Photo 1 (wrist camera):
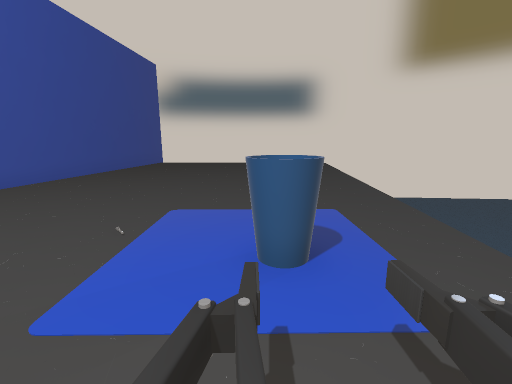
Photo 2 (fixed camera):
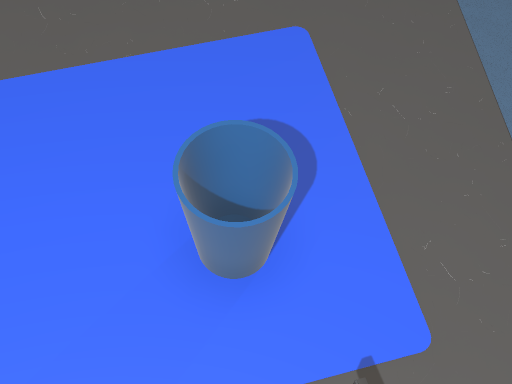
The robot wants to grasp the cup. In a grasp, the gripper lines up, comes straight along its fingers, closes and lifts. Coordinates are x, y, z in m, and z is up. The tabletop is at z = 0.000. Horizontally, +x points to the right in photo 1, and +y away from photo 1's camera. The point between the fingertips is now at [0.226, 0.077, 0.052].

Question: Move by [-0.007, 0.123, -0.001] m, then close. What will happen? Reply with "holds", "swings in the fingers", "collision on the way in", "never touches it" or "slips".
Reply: holds

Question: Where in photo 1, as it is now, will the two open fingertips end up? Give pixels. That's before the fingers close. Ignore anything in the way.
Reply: [250, 214] and [319, 213]

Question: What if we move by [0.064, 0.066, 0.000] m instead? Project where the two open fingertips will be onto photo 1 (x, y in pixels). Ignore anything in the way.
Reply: [338, 233] and [425, 232]

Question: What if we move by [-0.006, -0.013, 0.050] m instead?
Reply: [244, 190] and [397, 189]
